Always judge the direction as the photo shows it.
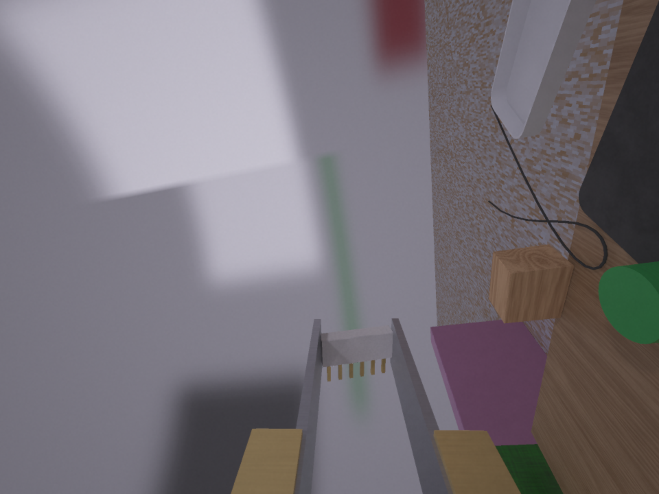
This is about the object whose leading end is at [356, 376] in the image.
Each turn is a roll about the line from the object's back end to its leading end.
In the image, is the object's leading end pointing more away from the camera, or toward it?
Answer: away
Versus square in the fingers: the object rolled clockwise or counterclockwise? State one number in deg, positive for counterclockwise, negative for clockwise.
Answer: 12.4
